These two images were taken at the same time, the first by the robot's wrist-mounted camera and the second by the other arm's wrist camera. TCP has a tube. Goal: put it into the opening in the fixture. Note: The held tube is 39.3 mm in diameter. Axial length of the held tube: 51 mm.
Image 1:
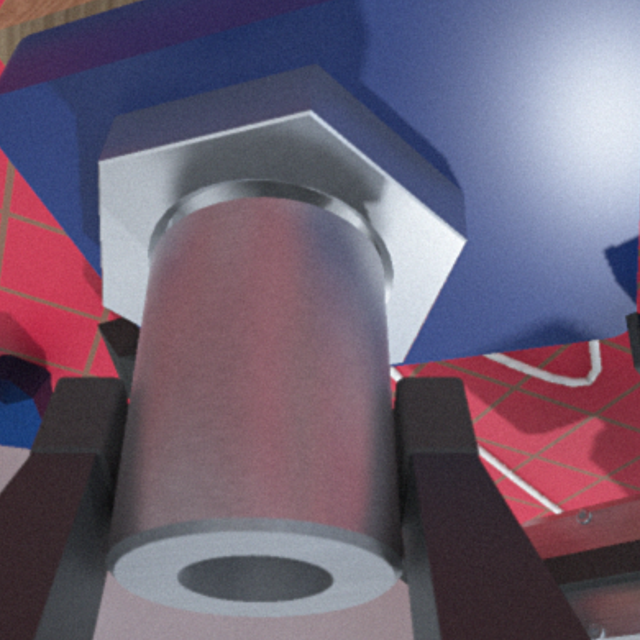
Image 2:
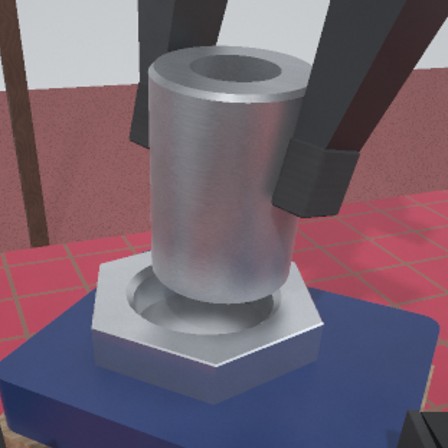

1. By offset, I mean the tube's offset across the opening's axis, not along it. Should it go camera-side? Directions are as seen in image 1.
No.
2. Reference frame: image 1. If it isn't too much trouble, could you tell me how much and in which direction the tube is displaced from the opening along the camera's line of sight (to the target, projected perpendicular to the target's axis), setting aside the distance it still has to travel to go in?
6 mm toward the camera
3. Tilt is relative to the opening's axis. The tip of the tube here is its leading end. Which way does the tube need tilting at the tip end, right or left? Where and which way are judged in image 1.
Right
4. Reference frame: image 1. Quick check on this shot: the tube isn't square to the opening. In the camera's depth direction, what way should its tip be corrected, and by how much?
Away from the camera, 3.0°
